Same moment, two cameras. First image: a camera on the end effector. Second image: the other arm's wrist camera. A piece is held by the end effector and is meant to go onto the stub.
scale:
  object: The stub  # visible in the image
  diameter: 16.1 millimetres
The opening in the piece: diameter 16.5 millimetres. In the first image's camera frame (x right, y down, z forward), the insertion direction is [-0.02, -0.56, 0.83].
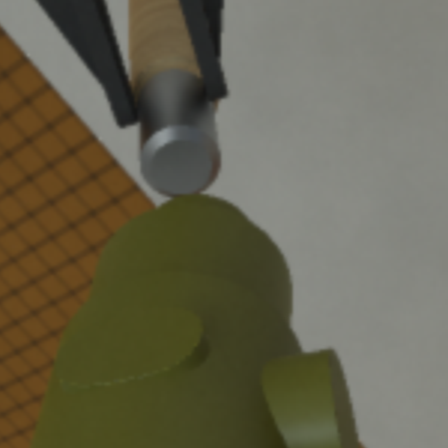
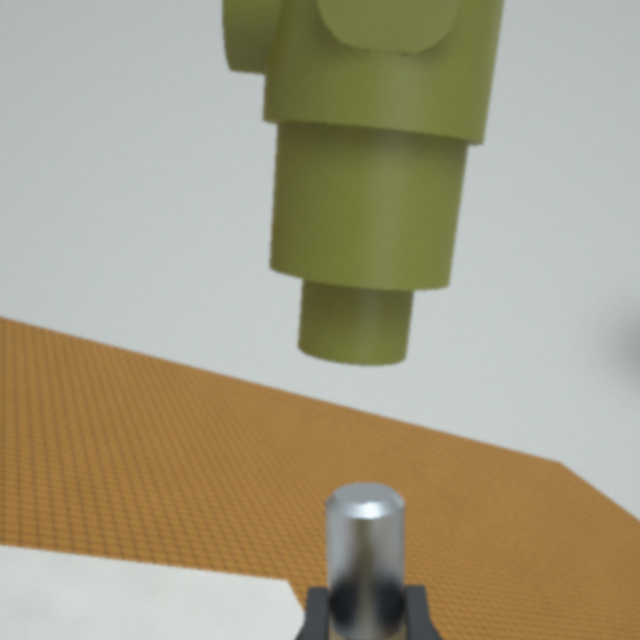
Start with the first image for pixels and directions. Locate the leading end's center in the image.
(198, 244)
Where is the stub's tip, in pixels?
(180, 167)
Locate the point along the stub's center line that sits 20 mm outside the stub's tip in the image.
(185, 219)
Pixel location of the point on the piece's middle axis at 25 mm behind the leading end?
(187, 326)
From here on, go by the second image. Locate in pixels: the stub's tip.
(364, 492)
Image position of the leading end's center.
(352, 352)
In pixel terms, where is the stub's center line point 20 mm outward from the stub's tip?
(362, 395)
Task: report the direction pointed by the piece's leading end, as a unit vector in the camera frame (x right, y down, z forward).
[-0.10, 0.93, 0.36]
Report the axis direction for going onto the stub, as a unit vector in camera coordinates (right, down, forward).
[0.02, 0.94, 0.33]
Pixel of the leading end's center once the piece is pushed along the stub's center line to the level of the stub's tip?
(355, 491)
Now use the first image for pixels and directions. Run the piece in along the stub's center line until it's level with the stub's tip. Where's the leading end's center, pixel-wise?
(190, 169)
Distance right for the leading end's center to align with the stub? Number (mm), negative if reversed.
-2
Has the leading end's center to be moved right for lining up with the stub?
no
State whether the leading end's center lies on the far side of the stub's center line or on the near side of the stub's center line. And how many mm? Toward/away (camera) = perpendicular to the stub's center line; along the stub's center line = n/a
far side, 1 mm
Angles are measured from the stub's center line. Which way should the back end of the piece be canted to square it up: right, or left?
It should be canted right.
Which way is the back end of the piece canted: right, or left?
It's canted left.
